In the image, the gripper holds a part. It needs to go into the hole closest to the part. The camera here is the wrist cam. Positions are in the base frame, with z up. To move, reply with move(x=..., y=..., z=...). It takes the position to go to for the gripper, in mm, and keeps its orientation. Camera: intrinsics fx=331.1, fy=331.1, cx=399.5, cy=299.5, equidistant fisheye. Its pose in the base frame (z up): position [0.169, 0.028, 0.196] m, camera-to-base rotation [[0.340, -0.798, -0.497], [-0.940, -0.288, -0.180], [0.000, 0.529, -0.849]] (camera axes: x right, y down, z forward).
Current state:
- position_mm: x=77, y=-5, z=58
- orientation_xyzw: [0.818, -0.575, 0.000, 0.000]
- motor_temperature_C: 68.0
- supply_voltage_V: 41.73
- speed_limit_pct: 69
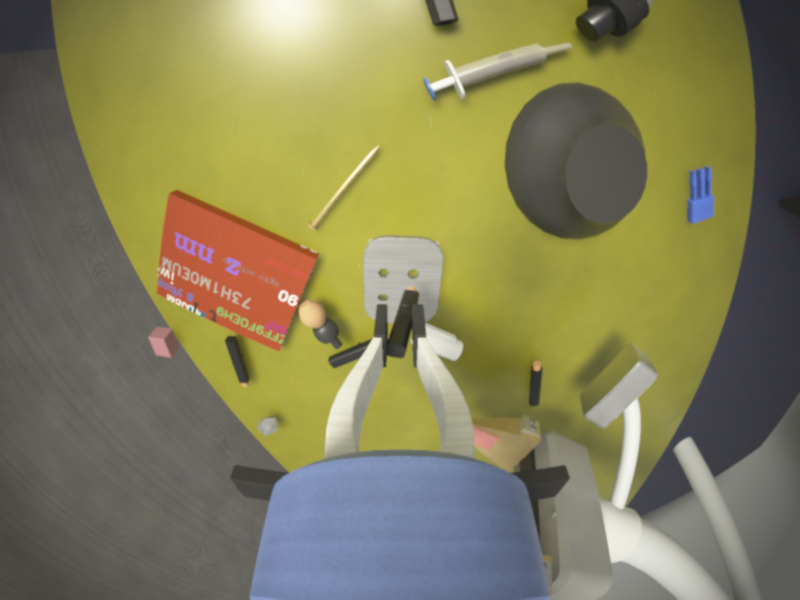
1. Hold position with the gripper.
move(x=77, y=-5, z=58)

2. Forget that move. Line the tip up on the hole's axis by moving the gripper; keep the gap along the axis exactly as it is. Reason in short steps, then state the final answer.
Now at x=77, y=-5, z=58
Move by x=0, y=-1, z=0
x: 77 + 0 = 77
y: -5 - 1 = -6
z: 58 + 0 = 58
So: move(x=77, y=-6, z=58)
